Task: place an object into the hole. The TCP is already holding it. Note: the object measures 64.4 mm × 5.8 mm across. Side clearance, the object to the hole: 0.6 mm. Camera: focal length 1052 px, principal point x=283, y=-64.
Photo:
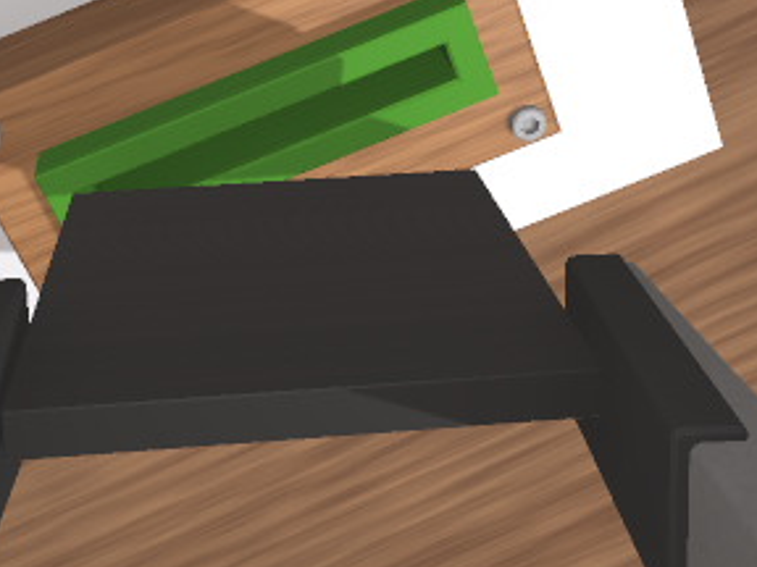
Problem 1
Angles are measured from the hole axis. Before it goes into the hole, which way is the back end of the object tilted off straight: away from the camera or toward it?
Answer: The back end is tilted 9.1° toward the camera.
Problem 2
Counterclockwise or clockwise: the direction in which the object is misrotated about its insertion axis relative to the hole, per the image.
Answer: clockwise
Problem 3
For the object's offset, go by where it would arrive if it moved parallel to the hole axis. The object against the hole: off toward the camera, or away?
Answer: away
